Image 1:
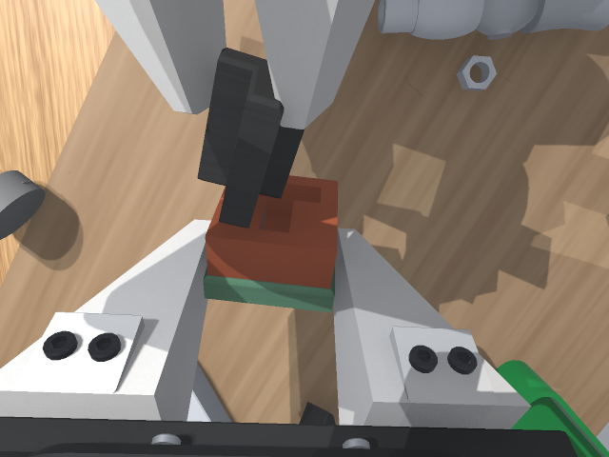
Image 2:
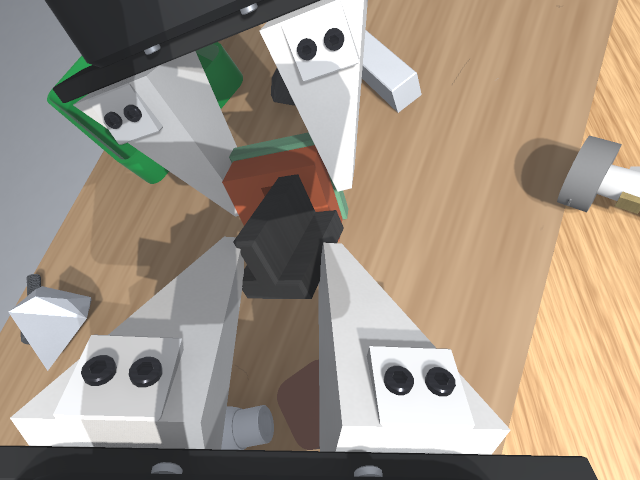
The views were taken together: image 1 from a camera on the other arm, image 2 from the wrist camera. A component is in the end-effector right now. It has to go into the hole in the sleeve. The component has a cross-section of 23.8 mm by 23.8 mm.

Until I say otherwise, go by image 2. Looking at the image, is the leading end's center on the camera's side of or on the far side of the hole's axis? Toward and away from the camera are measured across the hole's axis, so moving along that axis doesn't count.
camera's side

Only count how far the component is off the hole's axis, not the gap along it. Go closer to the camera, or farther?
Farther.

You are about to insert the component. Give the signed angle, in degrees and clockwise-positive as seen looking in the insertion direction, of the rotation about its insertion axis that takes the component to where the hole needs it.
+5°

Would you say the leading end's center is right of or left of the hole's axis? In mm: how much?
right, 5.9 mm

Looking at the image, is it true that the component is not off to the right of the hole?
No

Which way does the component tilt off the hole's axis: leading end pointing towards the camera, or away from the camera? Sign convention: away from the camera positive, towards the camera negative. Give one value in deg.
-6

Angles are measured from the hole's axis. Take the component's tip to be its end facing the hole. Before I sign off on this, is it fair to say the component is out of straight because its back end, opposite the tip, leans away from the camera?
Yes

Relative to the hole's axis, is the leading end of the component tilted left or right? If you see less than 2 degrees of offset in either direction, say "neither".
right

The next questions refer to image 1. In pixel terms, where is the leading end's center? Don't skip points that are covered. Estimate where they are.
x=237, y=199

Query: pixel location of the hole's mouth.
x=278, y=205

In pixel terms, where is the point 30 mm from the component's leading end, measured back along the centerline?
x=264, y=99

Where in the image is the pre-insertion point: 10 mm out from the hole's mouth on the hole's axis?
x=280, y=176

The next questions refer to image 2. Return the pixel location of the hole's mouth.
x=282, y=212

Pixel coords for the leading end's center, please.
x=303, y=202

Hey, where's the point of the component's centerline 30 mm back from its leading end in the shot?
x=267, y=261

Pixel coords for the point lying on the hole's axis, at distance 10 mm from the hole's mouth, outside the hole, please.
x=277, y=230

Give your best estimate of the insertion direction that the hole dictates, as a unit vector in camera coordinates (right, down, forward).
[0.12, -0.66, 0.75]

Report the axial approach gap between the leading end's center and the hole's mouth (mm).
4.9 mm

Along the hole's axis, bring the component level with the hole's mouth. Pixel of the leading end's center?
x=305, y=194

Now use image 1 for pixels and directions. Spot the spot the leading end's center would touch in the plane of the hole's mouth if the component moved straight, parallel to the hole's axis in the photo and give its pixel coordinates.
x=238, y=214

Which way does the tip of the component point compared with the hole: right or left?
Left

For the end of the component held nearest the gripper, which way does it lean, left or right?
right
